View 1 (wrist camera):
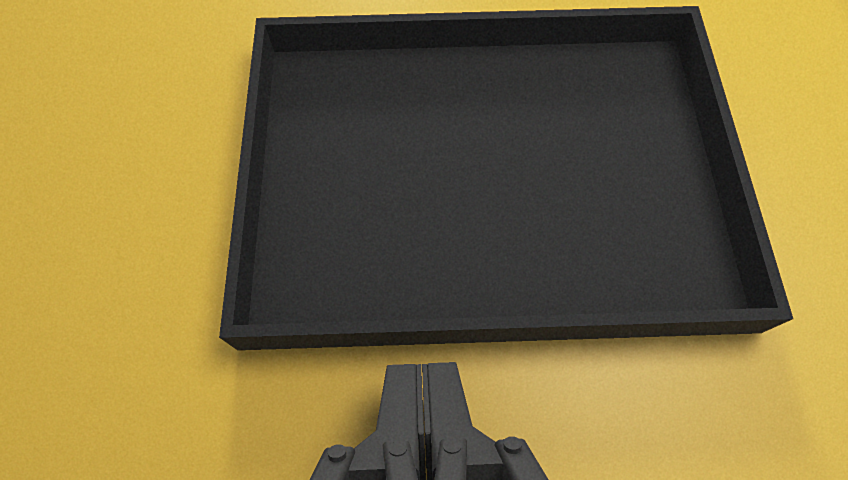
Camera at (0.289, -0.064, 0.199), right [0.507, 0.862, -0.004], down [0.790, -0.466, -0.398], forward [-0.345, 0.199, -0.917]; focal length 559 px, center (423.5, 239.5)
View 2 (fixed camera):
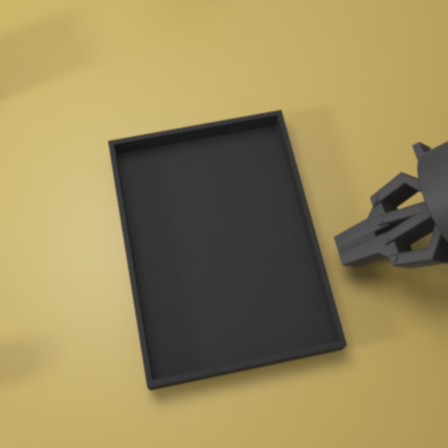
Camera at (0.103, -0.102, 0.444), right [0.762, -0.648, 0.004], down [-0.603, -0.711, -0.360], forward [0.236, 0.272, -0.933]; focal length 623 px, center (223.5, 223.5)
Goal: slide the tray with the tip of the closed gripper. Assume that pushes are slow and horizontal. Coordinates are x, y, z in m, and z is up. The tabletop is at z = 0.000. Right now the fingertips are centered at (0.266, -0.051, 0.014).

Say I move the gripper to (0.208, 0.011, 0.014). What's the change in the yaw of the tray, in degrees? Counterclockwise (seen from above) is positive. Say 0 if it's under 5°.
0

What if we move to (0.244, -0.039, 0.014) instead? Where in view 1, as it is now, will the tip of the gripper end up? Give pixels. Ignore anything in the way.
(421, 319)
